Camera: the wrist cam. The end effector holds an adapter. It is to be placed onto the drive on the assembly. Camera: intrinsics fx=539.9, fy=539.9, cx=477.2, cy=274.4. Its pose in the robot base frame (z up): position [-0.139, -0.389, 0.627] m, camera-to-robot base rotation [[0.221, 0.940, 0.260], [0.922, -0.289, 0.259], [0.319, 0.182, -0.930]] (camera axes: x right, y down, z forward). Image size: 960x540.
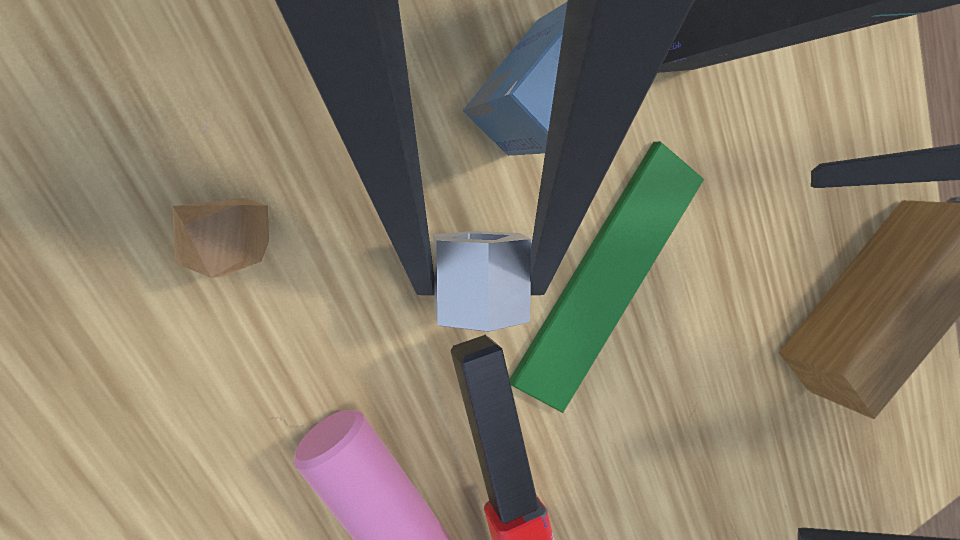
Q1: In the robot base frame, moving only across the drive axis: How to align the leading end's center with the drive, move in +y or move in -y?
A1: -y

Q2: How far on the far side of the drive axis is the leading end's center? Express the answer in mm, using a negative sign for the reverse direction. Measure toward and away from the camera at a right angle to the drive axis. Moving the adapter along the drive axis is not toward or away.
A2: -2.3

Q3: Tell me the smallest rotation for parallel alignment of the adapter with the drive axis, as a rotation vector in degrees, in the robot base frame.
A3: [0, 0, 14]

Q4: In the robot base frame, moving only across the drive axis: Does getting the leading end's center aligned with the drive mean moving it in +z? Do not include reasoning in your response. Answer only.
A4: No

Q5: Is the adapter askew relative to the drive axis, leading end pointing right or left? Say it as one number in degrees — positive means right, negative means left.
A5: -13

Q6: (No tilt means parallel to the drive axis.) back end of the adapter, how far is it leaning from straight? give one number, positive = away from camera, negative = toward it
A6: +4°

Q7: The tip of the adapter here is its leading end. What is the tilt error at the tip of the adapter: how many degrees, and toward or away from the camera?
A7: 4° toward the camera

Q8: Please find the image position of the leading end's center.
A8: (480, 317)

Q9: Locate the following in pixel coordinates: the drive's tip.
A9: (474, 344)

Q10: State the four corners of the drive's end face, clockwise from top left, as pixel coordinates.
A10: (452, 345), (485, 334), (497, 344), (463, 356)

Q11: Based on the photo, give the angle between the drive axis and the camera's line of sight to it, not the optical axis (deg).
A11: 68

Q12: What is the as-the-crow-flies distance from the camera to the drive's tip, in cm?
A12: 15.8 cm

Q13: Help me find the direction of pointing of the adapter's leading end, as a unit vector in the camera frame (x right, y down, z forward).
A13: [0.00, 0.98, 0.19]

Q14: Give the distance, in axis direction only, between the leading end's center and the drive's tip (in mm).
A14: 8.6

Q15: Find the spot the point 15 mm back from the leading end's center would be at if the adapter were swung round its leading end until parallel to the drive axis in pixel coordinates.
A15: (468, 267)

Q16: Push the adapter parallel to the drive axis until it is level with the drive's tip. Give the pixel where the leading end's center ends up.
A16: (487, 345)
